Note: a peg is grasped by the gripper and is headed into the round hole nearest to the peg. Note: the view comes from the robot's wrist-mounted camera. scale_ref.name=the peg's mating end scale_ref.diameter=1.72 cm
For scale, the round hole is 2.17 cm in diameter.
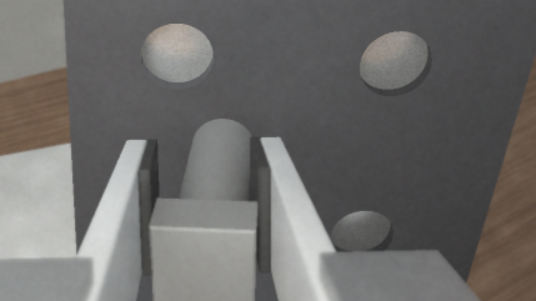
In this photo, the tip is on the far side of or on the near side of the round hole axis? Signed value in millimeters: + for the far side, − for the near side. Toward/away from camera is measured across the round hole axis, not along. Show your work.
Tip at [223, 147], round hole at [177, 57]
Gap along the axis ≈ 29.2 mm
Pushed straight in, it lands at [219, 96]
Its miss has a component of 40.1 px to the far side
Scale that way ≈ 2.96 px/mm
Offset = 40.1 / 2.96 = 13.5 mm
Final answer: 13.5
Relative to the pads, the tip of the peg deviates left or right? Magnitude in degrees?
6 degrees right
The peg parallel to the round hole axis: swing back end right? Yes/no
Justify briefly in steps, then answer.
Tip at [223, 147]
50 mm back along its center line: [206, 251]
If it were straight, that would be at [232, 269]
The difference has a component of 25.7 px left
At about 4.61 px/mm, that's 25.7 / 4.61 = 5.6 mm
Its back end leans asin(5.6 / 50) = 6° that way, so its tip points right
Final answer: Yes
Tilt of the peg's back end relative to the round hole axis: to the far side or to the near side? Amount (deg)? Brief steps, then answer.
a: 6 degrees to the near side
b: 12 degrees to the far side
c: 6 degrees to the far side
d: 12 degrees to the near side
Tip at [223, 147]
50 mm back along its center line: [206, 251]
If it were straight, that would be at [232, 269]
The difference has a component of 17.1 px to the near side
At about 3.53 px/mm, that's 17.1 / 3.53 = 4.8 mm
Its back end leans asin(4.8 / 50) = 6° that way, so its tip points to the far side
Final answer: a
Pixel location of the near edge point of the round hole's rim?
[175, 23]
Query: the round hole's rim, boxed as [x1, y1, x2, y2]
[140, 23, 213, 89]
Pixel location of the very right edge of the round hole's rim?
[213, 56]
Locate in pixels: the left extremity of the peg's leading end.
[192, 146]
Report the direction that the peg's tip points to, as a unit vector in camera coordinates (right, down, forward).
[0.10, -0.44, 0.89]
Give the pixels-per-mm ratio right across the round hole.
3.4
